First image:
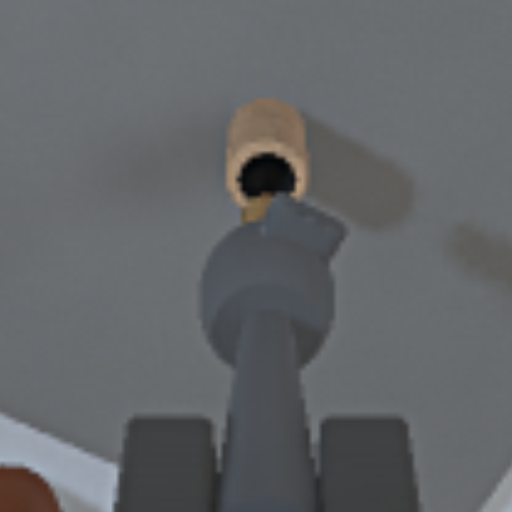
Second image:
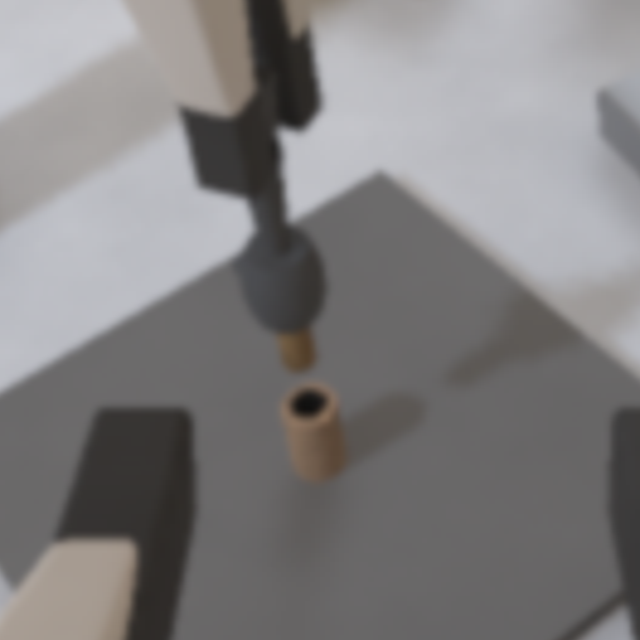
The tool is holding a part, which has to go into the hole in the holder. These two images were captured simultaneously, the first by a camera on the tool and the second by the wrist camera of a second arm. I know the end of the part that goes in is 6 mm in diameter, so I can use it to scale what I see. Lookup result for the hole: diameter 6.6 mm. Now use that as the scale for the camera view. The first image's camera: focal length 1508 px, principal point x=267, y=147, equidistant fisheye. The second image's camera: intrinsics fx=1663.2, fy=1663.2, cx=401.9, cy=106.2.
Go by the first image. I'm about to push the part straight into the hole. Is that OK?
Yes. It's lined up and straight, so push it straight in.
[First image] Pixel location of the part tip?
x=267, y=218
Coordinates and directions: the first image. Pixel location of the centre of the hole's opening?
x=267, y=180
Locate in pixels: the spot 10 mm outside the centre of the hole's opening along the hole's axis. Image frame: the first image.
x=267, y=214
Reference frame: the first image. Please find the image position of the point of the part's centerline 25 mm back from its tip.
x=267, y=322
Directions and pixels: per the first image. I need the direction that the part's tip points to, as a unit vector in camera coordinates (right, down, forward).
[0.00, -0.36, 0.93]
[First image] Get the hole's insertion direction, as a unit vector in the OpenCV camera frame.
[0.00, -0.36, 0.93]
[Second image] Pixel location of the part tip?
x=299, y=360
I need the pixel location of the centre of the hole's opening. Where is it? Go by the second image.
x=308, y=403
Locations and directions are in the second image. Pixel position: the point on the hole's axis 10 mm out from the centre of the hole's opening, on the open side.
x=300, y=365
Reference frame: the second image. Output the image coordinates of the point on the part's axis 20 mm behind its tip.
x=282, y=277
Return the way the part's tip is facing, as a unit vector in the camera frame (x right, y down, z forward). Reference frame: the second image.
[0.10, 0.77, 0.63]
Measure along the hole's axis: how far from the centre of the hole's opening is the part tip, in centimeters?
1.12 cm
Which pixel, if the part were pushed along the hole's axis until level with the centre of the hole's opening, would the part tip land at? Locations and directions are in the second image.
x=308, y=403
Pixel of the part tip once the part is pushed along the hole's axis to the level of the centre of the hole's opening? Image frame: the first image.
x=267, y=180
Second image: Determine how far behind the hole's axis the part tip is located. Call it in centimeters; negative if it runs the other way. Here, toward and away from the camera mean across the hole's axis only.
0.00
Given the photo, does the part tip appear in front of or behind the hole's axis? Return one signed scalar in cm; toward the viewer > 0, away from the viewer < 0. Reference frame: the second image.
0.00
